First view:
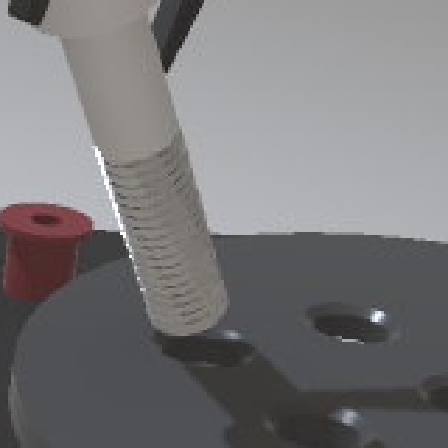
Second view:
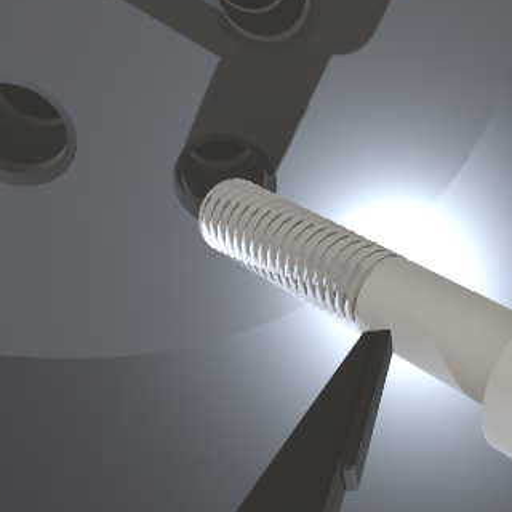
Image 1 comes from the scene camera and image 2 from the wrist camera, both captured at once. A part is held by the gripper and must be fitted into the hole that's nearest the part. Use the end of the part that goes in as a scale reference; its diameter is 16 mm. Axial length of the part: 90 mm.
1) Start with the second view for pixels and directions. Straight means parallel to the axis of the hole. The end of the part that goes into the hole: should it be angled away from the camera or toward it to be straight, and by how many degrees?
Away from the camera, 2°
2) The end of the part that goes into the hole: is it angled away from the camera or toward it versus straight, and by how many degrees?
Toward the camera, 2°
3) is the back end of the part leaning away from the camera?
yes
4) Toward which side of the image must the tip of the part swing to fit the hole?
Right
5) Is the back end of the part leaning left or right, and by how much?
Right, 30°
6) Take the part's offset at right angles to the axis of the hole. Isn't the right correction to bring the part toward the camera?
Yes
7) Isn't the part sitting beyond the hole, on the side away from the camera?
Yes
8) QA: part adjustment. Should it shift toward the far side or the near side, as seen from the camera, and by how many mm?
Near side, 4.6 mm
